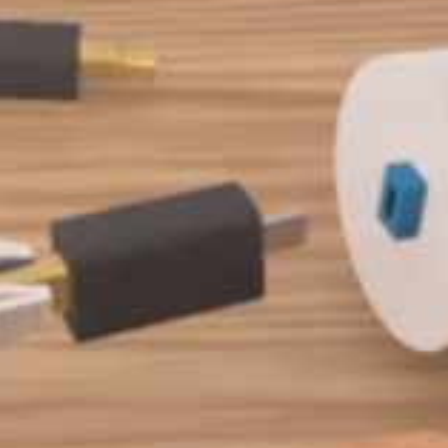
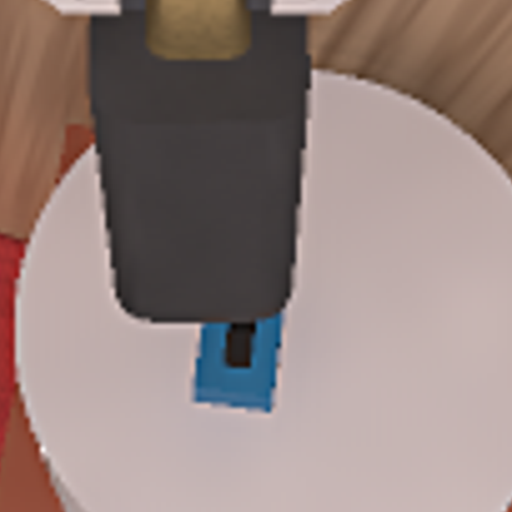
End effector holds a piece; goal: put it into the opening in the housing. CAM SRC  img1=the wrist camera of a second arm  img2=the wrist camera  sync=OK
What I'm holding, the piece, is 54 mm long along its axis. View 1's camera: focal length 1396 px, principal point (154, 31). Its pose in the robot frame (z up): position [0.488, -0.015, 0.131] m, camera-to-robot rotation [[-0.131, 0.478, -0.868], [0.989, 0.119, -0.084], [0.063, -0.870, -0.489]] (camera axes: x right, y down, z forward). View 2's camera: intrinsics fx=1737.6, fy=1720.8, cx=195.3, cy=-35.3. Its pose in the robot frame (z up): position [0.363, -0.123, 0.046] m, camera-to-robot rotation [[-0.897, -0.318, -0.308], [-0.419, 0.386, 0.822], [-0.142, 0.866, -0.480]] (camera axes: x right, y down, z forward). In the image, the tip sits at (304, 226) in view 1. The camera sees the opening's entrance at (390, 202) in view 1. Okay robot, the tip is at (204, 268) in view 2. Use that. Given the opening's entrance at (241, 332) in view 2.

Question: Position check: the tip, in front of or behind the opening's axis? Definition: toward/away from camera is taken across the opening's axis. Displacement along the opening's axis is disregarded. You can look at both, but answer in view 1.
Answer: in front
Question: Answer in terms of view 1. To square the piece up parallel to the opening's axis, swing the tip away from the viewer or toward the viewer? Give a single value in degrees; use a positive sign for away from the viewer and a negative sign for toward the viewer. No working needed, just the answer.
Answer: 2
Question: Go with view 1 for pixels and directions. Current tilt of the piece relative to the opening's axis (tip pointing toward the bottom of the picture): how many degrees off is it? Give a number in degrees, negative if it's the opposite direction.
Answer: -4
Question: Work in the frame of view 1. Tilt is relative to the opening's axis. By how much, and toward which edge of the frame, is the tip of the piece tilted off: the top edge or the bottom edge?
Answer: 4° toward the top edge
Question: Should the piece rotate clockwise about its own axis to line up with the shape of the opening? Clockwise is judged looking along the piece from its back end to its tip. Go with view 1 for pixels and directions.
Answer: yes
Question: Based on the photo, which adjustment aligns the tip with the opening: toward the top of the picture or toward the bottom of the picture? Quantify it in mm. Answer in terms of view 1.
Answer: up, 1.6 mm
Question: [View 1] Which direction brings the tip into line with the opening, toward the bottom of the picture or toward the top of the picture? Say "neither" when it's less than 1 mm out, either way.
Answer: up
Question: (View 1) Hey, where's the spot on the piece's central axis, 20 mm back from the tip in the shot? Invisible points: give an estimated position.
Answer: (181, 255)
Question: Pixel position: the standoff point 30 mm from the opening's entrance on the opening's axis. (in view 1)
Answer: (211, 229)
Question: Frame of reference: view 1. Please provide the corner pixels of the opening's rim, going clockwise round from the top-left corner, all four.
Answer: (389, 182), (396, 191), (390, 222), (384, 213)
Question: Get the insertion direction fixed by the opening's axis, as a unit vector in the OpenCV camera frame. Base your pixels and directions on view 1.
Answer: [0.95, -0.10, 0.30]
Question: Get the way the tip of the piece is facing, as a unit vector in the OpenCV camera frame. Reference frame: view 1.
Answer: [0.95, -0.17, 0.27]
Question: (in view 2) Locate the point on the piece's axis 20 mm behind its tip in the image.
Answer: (201, 146)
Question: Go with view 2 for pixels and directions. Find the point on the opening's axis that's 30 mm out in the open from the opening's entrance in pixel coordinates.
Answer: (246, 202)
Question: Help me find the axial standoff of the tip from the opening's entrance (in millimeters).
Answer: 16.0 mm
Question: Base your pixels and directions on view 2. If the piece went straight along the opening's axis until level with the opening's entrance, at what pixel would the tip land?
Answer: (205, 331)
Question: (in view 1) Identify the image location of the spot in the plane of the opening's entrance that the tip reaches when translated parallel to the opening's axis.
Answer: (399, 211)
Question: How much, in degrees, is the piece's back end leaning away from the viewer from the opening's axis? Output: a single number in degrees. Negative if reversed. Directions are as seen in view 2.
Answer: 5
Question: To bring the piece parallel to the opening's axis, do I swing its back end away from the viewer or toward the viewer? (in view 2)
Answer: toward
